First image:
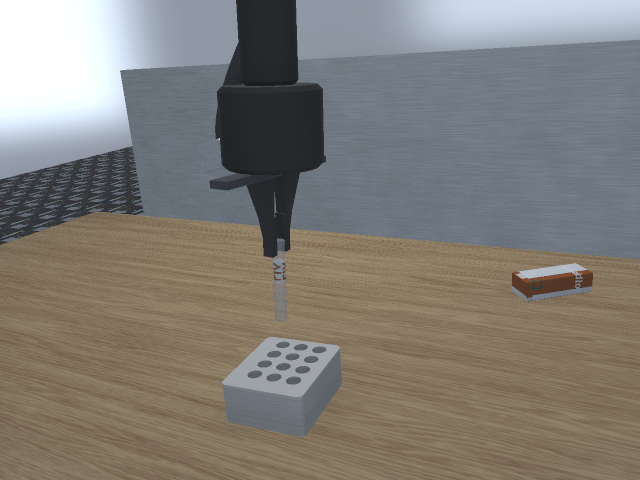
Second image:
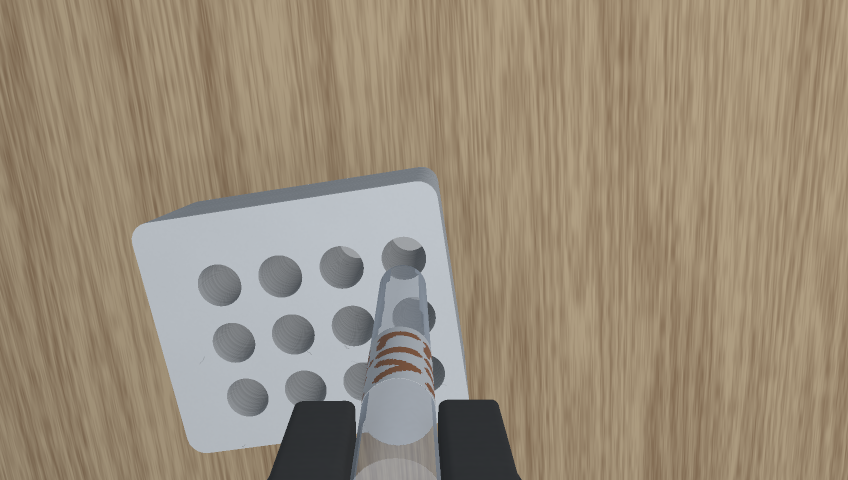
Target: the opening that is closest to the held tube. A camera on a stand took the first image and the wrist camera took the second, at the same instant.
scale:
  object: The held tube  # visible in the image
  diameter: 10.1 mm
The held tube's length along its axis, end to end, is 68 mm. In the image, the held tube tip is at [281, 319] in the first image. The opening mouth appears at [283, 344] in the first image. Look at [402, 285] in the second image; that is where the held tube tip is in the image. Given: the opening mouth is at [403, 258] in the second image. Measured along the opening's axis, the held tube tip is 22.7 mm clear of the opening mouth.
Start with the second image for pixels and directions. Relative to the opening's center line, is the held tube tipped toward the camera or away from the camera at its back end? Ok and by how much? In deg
1 degree away
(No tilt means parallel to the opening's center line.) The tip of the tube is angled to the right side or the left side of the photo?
It is angled to the left side.
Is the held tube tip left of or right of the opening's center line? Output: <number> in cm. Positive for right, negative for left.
0.1
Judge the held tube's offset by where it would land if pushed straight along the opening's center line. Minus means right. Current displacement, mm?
-1 mm
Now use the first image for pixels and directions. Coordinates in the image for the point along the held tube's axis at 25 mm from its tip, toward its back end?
[280, 291]
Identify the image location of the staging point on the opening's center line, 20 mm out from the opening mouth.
[280, 323]
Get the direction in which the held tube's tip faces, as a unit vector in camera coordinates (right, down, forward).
[0.02, 0.96, 0.28]
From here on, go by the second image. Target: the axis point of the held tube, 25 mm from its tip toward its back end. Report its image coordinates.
[401, 332]
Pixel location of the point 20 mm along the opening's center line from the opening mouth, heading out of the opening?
[398, 281]
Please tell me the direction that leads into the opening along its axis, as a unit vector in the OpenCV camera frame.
[0.02, -0.23, 0.97]
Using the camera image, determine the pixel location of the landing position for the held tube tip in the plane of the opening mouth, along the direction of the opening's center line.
[408, 258]
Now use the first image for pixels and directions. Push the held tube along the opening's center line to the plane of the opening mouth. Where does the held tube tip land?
[283, 344]
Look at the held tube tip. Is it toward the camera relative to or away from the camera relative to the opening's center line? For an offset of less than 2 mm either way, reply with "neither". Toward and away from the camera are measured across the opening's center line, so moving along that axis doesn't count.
neither
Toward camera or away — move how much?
1 mm toward the camera.
